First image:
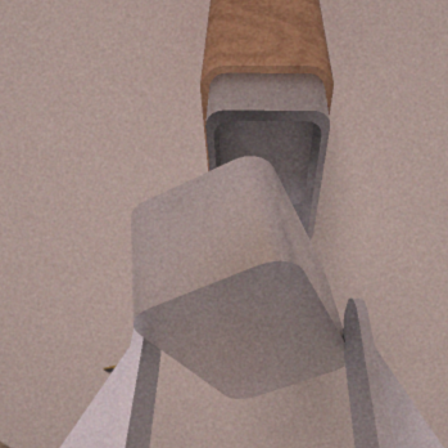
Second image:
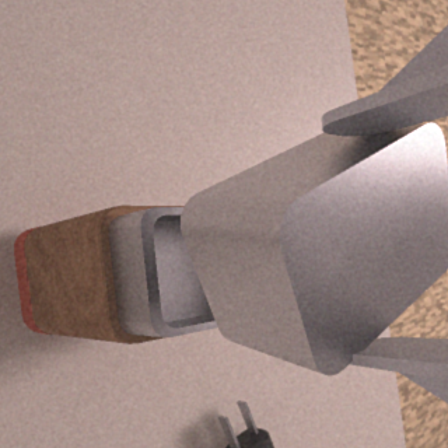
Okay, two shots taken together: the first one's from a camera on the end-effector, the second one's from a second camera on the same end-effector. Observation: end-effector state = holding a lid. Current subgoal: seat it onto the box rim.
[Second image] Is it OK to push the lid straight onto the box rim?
Not yet. Tilt the lid's tail end 10° up in the image, pivoting on its leading end. Turn it 23° clockwise, as seen from its tail end. Move the lid 8 mm down in the image. Then push it straight on.
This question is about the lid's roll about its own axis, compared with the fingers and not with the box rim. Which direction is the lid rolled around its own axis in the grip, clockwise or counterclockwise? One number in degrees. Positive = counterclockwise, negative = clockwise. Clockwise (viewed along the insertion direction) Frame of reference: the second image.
23
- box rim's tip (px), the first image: (265, 188)
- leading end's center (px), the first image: (238, 249)
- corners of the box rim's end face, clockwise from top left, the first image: (203, 110), (332, 110), (311, 245), (216, 245)
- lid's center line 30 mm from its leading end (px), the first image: (256, 339)
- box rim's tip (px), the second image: (231, 265)
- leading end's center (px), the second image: (288, 230)
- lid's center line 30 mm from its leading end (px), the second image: (380, 240)
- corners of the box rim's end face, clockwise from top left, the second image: (138, 207), (292, 207), (301, 310), (153, 341)
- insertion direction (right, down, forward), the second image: [-0.73, 0.03, 0.68]
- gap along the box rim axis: 26 mm
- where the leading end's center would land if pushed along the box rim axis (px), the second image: (229, 238)
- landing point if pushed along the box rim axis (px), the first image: (240, 187)
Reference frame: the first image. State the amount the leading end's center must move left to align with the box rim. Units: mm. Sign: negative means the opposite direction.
-8
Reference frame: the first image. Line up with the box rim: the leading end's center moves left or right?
right
